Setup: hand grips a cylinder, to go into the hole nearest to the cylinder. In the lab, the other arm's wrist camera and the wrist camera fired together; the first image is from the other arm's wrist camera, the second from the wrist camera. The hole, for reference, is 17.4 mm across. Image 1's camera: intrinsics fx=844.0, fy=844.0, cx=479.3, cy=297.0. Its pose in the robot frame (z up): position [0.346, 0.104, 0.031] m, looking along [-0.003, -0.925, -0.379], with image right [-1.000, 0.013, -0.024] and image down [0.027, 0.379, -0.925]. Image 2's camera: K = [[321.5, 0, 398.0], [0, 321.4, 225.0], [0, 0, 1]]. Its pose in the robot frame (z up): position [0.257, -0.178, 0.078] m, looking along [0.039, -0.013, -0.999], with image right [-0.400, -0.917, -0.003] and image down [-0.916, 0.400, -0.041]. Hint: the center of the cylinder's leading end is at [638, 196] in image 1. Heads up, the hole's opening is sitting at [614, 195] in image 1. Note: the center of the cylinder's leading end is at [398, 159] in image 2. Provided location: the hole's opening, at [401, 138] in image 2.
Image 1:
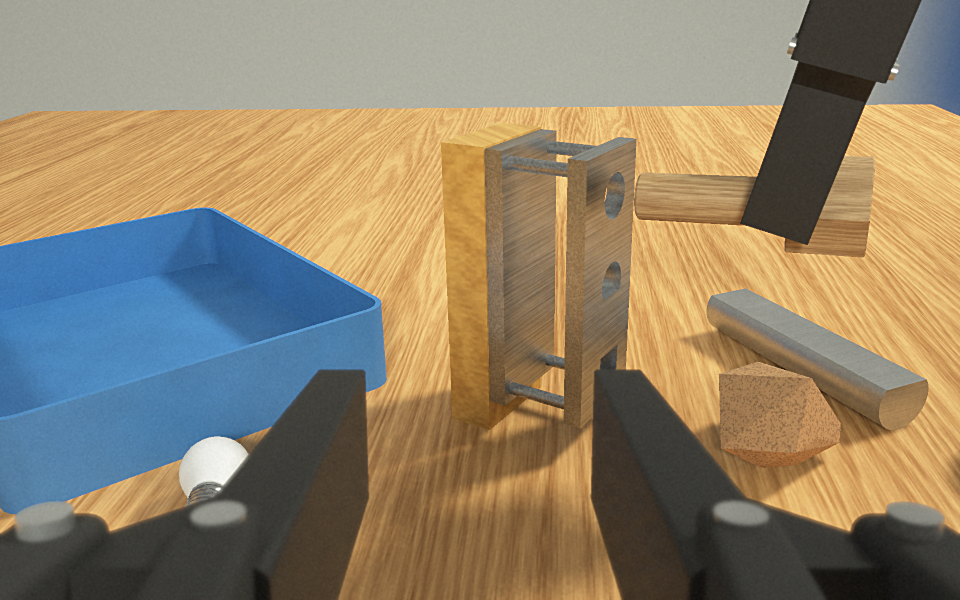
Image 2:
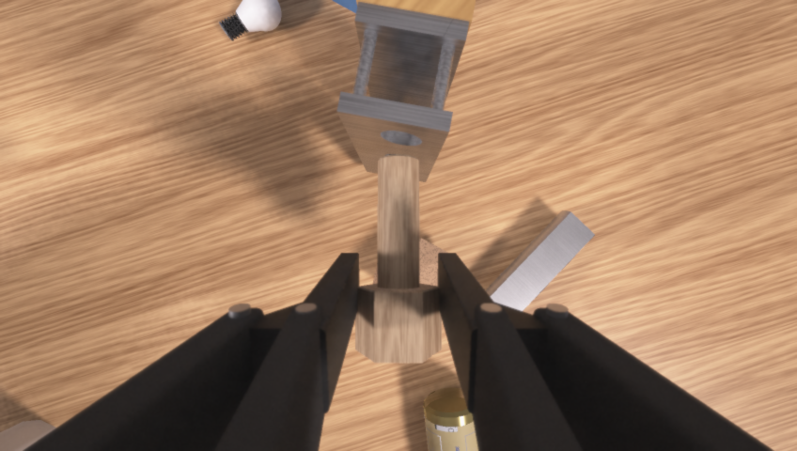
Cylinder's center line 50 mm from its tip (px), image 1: [786, 202]
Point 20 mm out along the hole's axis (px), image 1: [667, 203]
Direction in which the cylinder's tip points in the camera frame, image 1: [-0.92, -0.09, 0.38]
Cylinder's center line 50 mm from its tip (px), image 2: [398, 283]
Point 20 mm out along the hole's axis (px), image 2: [392, 186]
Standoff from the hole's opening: 9.1 mm
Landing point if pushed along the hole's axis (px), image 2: [402, 138]
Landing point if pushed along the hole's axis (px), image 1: [615, 192]
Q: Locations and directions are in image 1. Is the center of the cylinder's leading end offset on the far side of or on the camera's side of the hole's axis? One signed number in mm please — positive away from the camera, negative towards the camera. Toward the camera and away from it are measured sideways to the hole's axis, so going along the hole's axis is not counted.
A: 0.3
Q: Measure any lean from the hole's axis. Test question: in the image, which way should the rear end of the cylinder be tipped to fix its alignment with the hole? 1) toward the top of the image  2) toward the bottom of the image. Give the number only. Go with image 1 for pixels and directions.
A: 2
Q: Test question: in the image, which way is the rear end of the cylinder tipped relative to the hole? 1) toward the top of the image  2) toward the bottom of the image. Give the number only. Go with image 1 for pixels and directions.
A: 1
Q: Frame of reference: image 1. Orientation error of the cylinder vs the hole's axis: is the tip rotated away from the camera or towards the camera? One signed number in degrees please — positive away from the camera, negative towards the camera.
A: -10
